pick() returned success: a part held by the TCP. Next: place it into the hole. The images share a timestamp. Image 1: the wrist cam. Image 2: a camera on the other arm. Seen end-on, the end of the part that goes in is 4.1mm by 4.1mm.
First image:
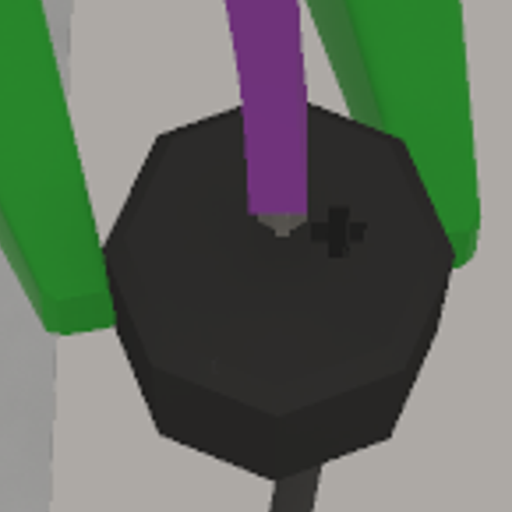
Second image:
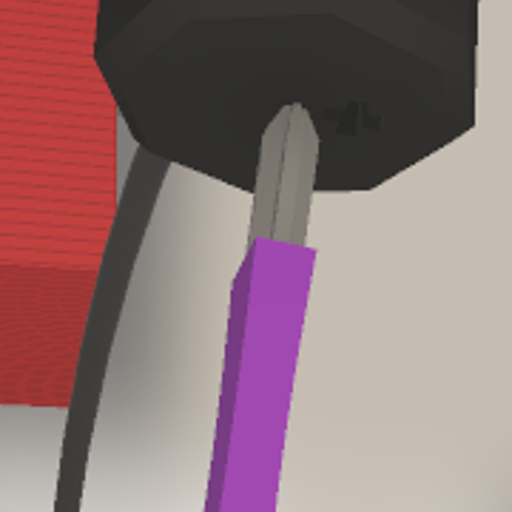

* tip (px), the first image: (283, 226)
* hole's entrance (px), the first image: (339, 232)
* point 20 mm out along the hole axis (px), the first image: (353, 95)
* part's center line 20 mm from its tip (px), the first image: (274, 107)
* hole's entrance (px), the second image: (353, 118)
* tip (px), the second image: (295, 108)
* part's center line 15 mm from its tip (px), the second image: (268, 296)
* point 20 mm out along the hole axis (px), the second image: (340, 364)
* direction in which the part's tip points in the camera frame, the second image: [0.13, -0.98, 0.17]
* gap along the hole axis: 0.2 mm
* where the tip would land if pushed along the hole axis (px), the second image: (295, 105)
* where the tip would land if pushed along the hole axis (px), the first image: (283, 227)
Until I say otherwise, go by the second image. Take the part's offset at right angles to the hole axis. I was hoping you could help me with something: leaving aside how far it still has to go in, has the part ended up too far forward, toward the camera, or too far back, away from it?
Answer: forward
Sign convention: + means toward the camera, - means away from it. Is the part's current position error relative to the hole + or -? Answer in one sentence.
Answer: The error is +.
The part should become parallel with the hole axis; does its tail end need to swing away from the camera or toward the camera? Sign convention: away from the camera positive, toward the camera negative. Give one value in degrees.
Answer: -3.6
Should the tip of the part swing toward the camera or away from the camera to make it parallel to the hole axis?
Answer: away
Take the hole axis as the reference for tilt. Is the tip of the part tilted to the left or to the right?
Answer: The tip is tilted to the right.
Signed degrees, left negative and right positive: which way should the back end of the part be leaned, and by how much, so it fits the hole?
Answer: +4.1°
